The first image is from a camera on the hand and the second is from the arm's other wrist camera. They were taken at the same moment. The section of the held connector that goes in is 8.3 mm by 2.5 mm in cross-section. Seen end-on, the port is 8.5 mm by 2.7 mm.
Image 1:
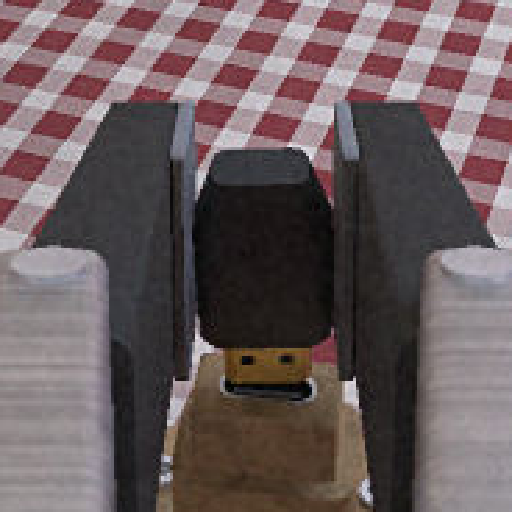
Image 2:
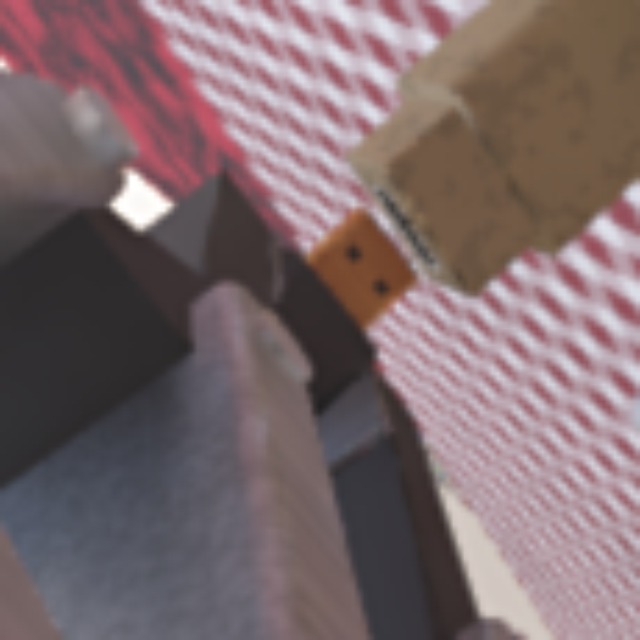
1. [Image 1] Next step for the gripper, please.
Turn the held connector 7.1° clockwise, as seen from its rear end. Then guide it straight in.
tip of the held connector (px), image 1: (268, 374)
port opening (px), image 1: (267, 387)
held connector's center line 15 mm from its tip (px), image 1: (263, 256)
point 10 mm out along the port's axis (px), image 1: (268, 311)
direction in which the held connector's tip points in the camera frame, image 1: [0.03, 0.80, 0.60]
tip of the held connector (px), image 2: (390, 242)
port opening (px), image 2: (406, 228)
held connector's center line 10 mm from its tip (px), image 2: (302, 323)
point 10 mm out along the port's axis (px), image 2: (317, 306)
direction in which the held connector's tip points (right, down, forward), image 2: [0.74, -0.67, 0.13]
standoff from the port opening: 0.002 m
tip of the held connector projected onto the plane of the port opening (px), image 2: (406, 228)
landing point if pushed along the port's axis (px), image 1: (268, 388)
